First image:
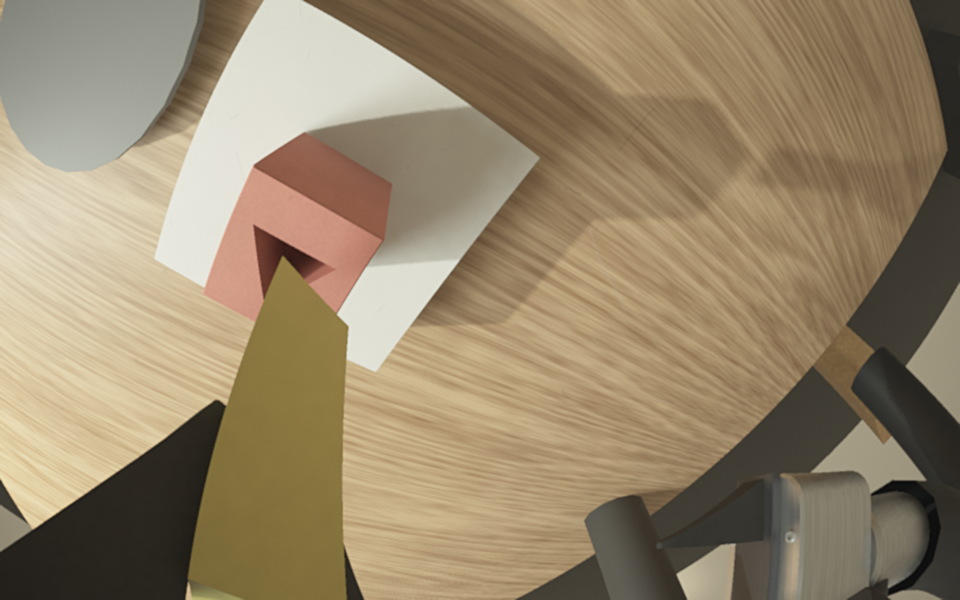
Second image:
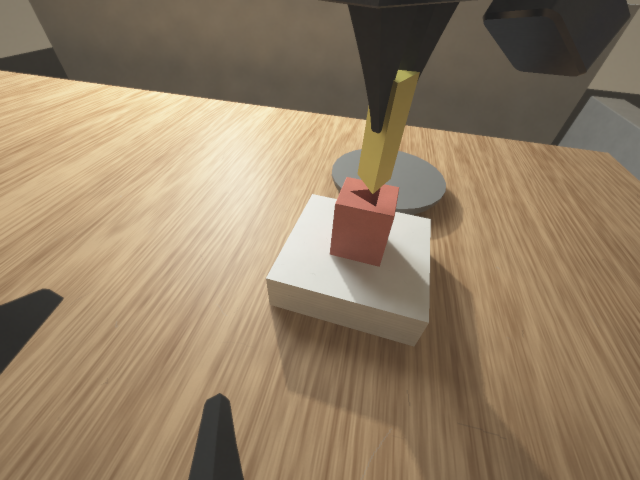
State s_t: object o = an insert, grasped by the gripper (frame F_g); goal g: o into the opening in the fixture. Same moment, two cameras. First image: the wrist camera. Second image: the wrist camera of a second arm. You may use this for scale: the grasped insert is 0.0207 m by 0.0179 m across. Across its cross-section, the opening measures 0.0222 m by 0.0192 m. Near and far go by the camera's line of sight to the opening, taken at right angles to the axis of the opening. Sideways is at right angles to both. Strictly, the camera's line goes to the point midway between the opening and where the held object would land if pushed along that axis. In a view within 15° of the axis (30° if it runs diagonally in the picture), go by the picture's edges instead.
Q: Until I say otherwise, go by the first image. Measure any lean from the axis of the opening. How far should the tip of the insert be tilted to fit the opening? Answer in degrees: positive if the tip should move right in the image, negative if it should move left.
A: +3°
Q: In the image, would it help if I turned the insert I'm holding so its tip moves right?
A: Yes
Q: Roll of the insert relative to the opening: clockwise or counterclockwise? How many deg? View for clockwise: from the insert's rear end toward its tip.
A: Clockwise, 23°
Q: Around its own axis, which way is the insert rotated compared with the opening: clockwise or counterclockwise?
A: Clockwise
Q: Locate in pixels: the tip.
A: (295, 308)
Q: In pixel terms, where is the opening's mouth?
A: (283, 268)
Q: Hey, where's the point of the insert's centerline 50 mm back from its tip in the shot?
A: (250, 545)
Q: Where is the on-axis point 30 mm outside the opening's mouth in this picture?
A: (243, 349)
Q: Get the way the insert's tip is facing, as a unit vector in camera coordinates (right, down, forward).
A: [-0.21, -0.54, 0.81]
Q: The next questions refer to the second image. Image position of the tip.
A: (373, 182)
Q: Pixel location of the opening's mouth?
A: (368, 195)
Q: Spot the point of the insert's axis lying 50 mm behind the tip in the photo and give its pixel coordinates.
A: (392, 94)
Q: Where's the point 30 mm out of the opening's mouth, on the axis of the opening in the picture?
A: (377, 152)
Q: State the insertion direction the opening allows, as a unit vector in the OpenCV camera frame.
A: [-0.05, 0.72, 0.70]
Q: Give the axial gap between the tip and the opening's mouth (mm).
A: 13.9 mm
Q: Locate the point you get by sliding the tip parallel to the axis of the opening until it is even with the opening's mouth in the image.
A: (369, 200)
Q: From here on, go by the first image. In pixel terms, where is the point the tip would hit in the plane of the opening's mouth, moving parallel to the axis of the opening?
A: (309, 275)
